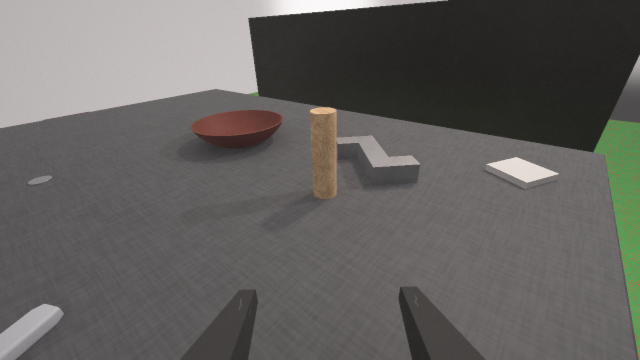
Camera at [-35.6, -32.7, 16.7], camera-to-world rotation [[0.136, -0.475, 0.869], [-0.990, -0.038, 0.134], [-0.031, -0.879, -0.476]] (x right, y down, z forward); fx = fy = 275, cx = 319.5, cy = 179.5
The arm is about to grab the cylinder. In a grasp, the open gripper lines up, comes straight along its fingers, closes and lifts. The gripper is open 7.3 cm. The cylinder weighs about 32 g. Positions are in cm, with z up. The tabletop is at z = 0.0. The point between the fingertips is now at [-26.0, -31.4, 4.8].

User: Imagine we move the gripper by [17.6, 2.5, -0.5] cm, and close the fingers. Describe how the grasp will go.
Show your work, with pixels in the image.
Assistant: Open fingertips: [289, 160] and [356, 158]
Their height above the table: 4.3 cm
Way in: clear.
The fingers overlap it by 1.2 cm from their tips.
Width at the pads: 2.5 cm
Once gripped, the pads press on it about 5° from head-on.
Weight: about 32 g
Center of mass: [324, 155]
The pads can hold that.
Answer: It's held firmly, and lifts cleanly.
